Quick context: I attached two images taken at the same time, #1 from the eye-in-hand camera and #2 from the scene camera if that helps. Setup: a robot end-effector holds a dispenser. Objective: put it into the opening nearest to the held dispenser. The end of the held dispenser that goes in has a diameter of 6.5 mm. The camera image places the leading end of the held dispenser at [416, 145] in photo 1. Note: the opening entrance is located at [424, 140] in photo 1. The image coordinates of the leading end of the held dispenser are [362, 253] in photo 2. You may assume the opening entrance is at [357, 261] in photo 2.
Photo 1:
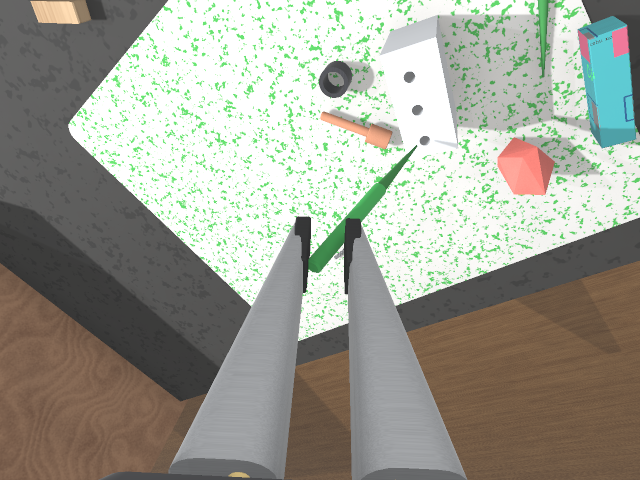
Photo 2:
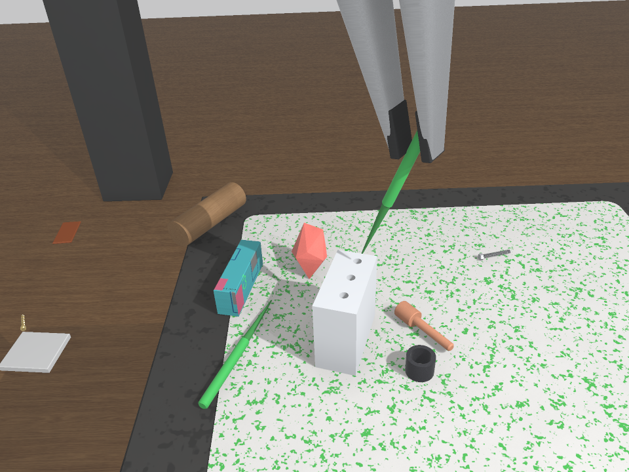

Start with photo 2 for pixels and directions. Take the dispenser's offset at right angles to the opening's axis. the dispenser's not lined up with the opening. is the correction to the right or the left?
to the left
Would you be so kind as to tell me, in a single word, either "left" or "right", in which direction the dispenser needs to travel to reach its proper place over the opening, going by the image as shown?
left
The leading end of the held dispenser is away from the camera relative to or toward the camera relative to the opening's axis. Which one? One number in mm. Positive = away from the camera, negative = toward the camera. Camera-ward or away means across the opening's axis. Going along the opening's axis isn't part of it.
-3.4
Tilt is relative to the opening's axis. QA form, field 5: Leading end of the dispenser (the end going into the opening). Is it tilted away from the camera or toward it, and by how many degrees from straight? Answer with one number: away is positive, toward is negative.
6°
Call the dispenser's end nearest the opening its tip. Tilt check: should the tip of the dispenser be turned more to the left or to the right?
right
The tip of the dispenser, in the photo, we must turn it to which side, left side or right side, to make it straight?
right
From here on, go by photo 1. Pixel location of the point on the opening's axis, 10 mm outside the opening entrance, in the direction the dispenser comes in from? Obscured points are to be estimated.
[424, 147]
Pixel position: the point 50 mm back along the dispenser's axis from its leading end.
[381, 186]
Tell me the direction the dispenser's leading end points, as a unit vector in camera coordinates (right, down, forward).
[0.53, -0.60, 0.60]
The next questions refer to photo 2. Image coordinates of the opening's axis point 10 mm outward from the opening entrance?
[357, 251]
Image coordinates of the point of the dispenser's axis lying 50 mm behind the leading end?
[385, 206]
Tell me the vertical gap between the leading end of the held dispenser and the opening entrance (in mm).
10.7 mm
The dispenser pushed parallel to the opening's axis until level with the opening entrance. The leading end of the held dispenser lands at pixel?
[362, 263]
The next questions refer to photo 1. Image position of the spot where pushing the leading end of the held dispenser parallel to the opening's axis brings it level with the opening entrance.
[417, 138]
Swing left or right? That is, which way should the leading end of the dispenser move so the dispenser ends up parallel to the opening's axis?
Left
